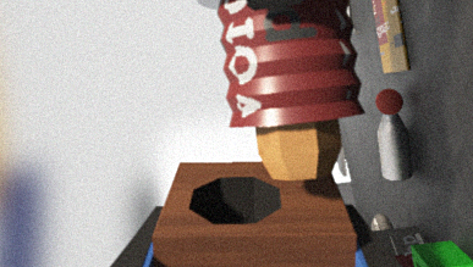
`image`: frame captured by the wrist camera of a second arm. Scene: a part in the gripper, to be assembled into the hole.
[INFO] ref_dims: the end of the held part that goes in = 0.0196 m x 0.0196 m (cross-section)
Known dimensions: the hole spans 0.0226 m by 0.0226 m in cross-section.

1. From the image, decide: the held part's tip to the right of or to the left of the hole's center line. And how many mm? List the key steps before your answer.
Leading end at [302, 174], hole at [235, 198]
Gap along the axis ≈ 8.6 mm
Pushed straight in, it lands at [302, 206]
Its miss has a component of 66.2 px to the right
Scale that way ≈ 4.05 px/mm
Offset = 66.2 / 4.05 = 16.3 mm
Answer: right, 16.3 mm
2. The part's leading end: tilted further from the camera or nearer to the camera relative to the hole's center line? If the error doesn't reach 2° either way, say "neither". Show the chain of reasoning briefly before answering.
If it were straight, the part would be seen about 63° from end-on
It's seen about 80° from end-on
Its rear end leans 80 - 63 = 17° further from the camera, so its leading end points nearer to the camera
Answer: nearer
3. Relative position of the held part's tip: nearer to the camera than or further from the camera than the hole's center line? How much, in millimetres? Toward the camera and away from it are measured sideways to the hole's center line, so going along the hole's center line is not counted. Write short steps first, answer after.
Leading end at [302, 174], hole at [235, 198]
Gap along the axis ≈ 8.6 mm
Pushed straight in, it lands at [302, 206]
Its miss has a component of 7.8 px nearer to the camera
Scale that way ≈ 2.15 px/mm
Offset = 7.8 / 2.15 = 3.6 mm
Answer: nearer, 3.6 mm
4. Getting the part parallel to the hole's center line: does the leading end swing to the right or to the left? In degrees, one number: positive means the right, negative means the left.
-6
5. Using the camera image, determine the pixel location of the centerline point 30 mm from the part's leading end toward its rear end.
[287, 50]
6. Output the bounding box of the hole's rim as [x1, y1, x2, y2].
[189, 176, 281, 224]
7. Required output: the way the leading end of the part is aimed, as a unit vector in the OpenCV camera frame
[0.11, 0.99, -0.10]
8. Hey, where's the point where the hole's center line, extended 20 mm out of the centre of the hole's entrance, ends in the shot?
[234, 123]
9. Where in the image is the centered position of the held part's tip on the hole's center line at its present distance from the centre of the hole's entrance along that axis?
[235, 166]
